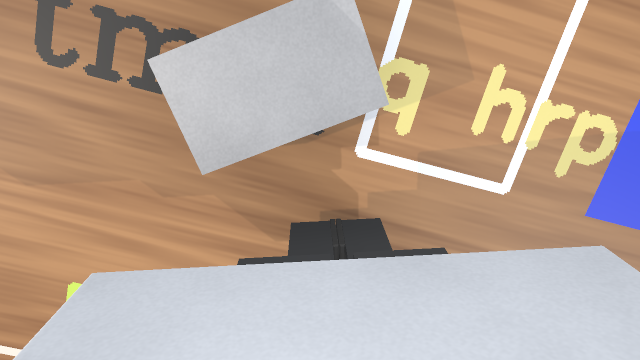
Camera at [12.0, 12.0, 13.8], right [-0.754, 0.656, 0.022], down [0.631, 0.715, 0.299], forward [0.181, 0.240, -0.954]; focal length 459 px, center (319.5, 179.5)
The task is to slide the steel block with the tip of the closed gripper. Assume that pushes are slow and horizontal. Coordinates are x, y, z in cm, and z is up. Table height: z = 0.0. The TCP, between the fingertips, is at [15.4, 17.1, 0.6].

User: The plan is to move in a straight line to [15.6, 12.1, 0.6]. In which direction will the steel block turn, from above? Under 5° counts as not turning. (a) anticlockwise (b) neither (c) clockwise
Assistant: c

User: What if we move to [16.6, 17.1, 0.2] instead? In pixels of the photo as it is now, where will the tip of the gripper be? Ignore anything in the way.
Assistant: [308, 255]

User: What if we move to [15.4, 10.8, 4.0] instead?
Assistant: [151, 104]
